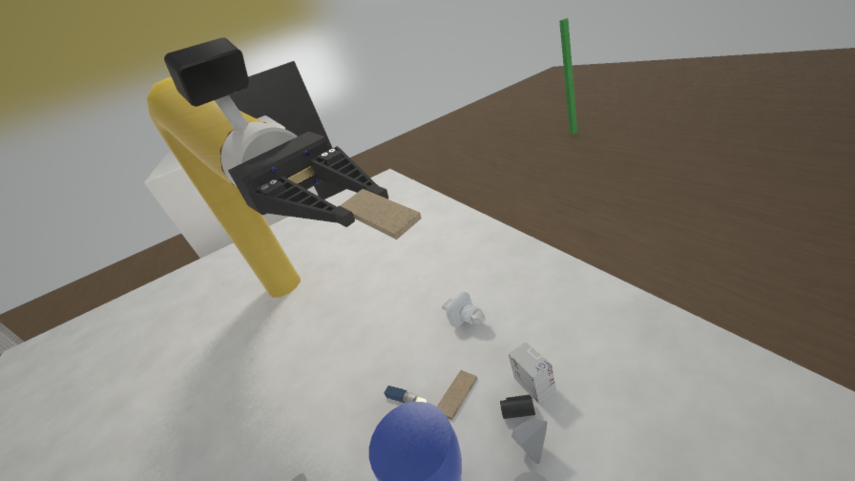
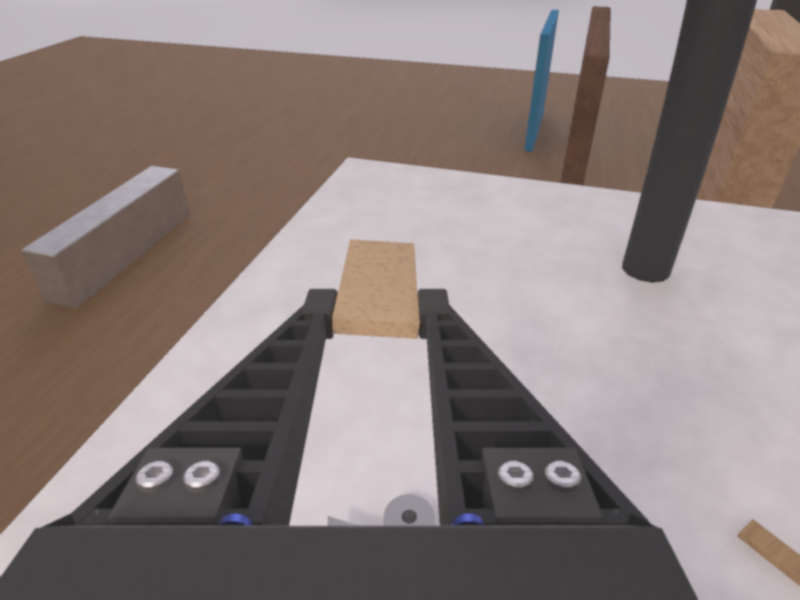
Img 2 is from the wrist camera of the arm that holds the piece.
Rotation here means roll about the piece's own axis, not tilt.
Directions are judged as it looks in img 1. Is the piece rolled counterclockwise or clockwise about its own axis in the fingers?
Counterclockwise
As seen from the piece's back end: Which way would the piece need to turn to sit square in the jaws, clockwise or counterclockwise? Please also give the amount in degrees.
Counterclockwise, 4°
